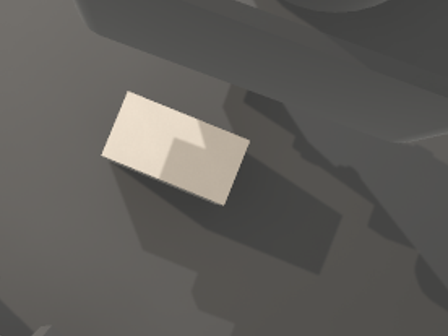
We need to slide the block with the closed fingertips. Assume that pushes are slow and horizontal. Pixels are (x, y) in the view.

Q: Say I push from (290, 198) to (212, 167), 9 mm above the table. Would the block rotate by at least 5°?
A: No.
